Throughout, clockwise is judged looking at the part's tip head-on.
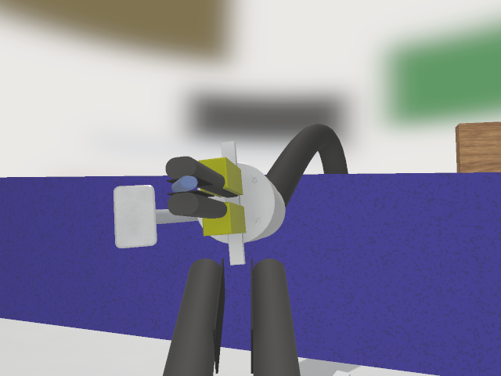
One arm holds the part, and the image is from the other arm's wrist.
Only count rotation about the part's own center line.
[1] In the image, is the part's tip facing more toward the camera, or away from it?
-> Toward
